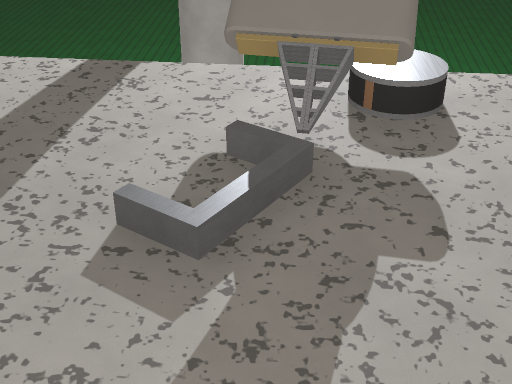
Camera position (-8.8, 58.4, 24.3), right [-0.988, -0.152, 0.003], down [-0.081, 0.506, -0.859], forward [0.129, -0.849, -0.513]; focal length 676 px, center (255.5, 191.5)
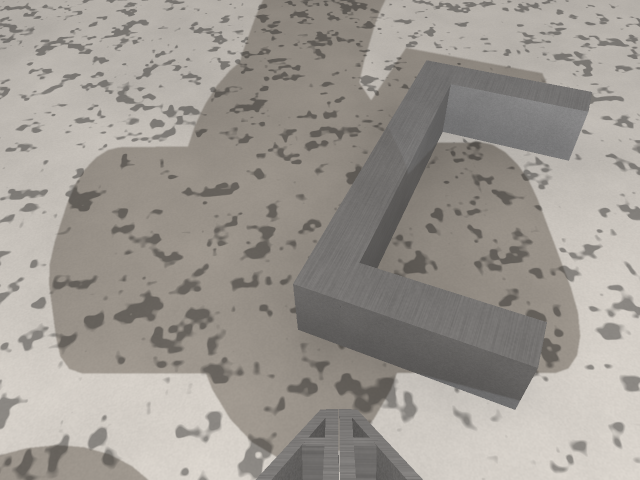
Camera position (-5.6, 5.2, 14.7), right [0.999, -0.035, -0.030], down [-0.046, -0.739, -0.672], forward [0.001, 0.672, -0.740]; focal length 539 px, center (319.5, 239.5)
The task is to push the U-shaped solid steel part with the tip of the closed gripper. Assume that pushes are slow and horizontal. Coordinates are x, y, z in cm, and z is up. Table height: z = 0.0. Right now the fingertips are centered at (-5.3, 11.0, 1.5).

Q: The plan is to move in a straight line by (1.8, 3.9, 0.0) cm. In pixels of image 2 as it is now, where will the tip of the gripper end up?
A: (389, 291)

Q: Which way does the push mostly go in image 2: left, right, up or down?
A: up

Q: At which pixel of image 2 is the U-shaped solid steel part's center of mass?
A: (430, 189)

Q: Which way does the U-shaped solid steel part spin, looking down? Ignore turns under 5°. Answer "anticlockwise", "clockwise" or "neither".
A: neither
